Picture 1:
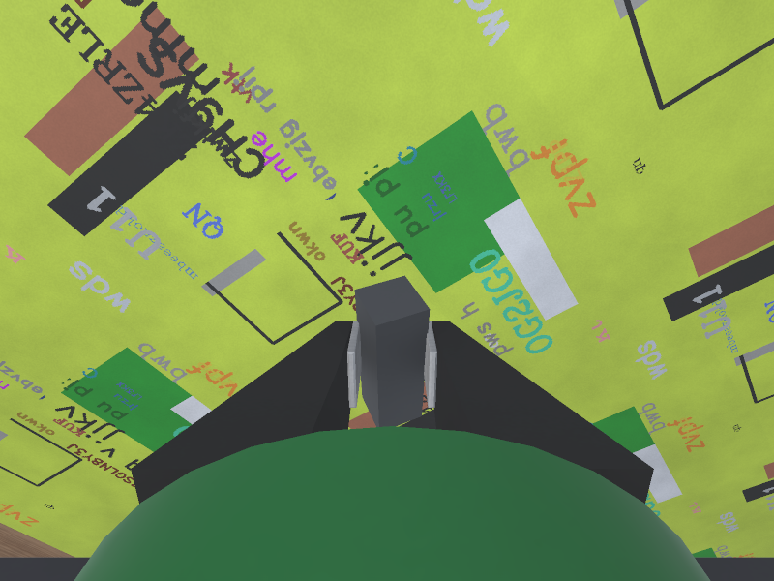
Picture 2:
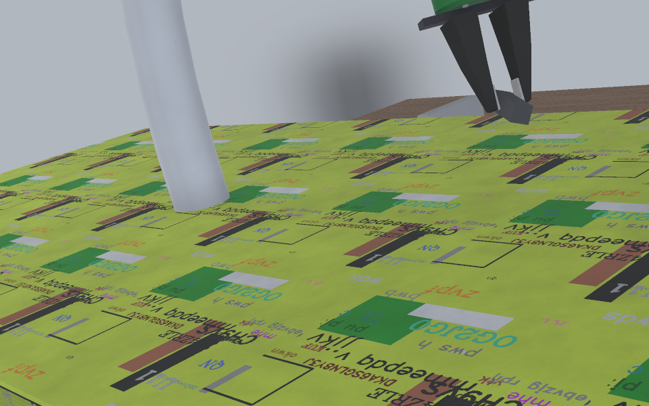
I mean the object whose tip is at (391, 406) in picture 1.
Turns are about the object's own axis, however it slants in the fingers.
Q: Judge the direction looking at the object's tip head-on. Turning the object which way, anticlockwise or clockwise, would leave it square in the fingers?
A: anticlockwise
